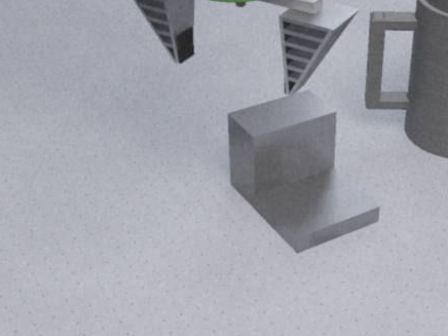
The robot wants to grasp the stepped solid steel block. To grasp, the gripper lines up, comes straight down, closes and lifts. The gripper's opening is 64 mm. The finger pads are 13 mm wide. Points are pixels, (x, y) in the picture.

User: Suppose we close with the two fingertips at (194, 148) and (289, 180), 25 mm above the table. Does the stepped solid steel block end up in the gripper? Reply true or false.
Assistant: false
